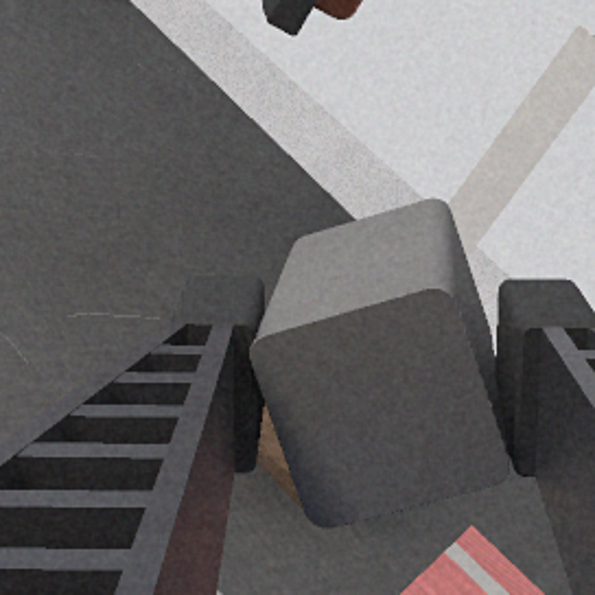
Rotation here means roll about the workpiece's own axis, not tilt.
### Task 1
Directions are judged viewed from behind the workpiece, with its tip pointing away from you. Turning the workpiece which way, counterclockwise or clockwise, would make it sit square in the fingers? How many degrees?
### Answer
clockwise, 19.3°
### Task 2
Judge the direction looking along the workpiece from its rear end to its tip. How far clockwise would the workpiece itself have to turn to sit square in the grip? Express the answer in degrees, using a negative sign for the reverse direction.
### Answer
19.3
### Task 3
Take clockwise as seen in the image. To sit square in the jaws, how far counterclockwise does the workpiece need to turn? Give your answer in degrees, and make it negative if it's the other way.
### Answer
-19.3
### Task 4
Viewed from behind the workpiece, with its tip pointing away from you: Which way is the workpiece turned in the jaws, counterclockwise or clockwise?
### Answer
counterclockwise
